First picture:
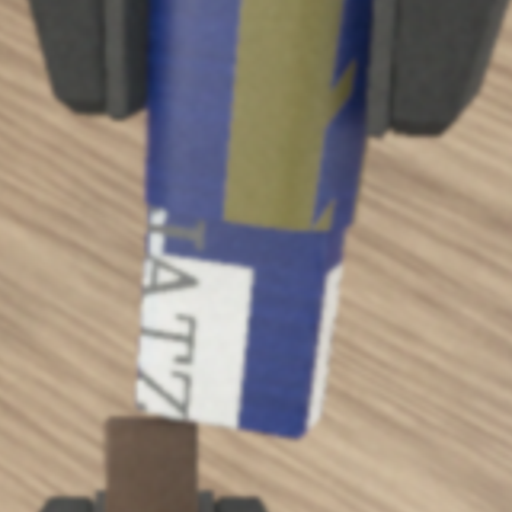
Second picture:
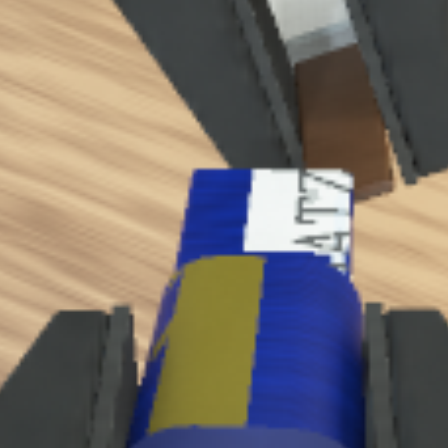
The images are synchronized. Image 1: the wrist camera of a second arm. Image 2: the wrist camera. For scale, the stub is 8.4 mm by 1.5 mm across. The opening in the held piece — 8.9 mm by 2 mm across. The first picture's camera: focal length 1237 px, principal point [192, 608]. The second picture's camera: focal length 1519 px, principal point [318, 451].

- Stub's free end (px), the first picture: [151, 417]
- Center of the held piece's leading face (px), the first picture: [229, 413]
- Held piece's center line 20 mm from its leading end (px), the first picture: [253, 166]
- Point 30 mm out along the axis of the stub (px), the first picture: [146, 38]
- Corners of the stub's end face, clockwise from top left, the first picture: [104, 415], [198, 415], [198, 419], [103, 419]
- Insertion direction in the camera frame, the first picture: [0.00, 0.92, 0.39]
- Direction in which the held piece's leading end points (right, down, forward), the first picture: [-0.08, 0.88, 0.46]
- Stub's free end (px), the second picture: [352, 200]
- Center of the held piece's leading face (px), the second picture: [273, 204]
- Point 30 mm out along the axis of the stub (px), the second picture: [384, 426]
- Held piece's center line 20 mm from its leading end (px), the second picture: [259, 339]
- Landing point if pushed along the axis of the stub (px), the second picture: [273, 198]
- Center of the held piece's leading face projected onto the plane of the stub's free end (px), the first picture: [229, 425]
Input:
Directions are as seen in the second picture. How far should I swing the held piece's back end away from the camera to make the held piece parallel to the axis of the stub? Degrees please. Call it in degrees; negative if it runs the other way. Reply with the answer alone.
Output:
+3.8
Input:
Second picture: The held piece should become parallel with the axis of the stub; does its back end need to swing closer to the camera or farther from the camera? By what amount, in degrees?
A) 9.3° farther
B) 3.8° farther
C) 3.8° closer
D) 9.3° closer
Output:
B
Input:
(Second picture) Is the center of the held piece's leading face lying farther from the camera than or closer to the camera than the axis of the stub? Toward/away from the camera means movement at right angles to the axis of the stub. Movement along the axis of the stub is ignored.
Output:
Closer
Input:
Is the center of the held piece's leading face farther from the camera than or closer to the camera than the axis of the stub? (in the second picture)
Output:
Closer
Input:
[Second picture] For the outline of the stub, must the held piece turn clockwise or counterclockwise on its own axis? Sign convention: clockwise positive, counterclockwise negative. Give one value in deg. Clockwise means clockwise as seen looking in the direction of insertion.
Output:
-18.7
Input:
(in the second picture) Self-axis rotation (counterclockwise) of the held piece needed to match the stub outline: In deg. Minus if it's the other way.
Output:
+18.7
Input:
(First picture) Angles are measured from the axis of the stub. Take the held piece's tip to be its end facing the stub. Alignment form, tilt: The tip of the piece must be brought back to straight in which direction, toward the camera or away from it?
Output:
The tip must be brought back 5.0° toward the camera.
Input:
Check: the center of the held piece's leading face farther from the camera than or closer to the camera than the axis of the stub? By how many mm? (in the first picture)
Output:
2.9 mm closer
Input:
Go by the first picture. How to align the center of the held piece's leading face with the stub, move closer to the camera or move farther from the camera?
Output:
Farther
